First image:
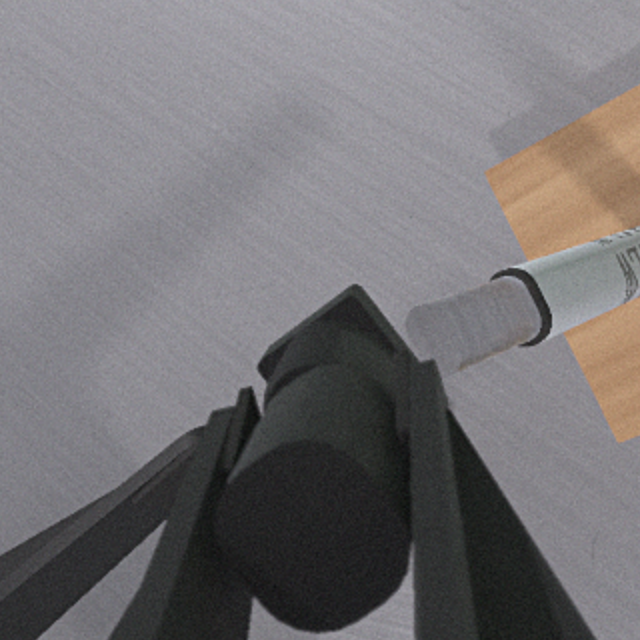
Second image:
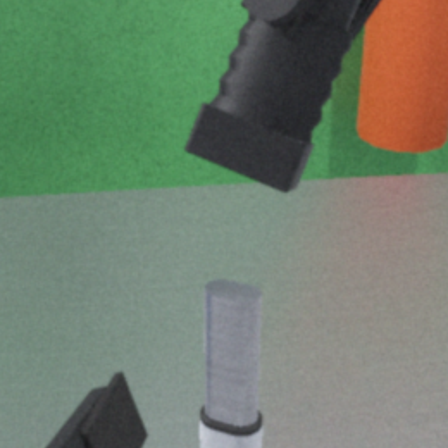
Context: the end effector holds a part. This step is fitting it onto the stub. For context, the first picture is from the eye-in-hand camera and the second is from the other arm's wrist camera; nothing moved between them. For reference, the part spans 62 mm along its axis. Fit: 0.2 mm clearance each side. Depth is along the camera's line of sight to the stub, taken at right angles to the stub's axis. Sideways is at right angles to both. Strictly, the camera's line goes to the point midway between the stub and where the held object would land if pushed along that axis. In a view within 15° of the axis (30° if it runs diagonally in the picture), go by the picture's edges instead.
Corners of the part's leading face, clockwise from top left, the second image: [182, 150], [201, 149], [297, 189], [286, 194]

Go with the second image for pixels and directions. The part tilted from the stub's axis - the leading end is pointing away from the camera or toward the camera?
Toward
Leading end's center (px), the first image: [356, 375]

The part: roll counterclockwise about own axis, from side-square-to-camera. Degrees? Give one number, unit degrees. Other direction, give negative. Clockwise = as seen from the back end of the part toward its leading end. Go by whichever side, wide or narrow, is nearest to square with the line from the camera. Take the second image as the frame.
-9
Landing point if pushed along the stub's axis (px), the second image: [238, 288]
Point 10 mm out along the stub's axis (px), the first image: [402, 353]

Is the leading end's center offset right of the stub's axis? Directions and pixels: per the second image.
Yes

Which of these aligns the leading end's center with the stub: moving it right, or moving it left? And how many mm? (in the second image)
1 mm left
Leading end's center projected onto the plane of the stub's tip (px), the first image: [442, 341]

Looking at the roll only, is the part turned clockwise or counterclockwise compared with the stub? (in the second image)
Counterclockwise
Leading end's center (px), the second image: [241, 170]
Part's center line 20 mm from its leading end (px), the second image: [280, 74]

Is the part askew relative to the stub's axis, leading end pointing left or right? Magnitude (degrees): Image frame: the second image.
20° left

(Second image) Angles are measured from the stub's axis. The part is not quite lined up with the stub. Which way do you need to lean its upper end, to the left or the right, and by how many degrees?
To the left, 20°
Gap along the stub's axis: 26 mm
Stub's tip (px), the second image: [232, 290]

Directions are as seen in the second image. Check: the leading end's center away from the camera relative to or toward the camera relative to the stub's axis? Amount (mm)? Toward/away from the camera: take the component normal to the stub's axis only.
1 mm away
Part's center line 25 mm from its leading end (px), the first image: [343, 424]

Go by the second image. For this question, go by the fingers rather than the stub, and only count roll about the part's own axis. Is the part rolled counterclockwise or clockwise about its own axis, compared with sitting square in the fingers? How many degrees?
23° counterclockwise
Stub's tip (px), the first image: [432, 341]
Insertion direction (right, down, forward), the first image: [0.58, -0.11, 0.81]
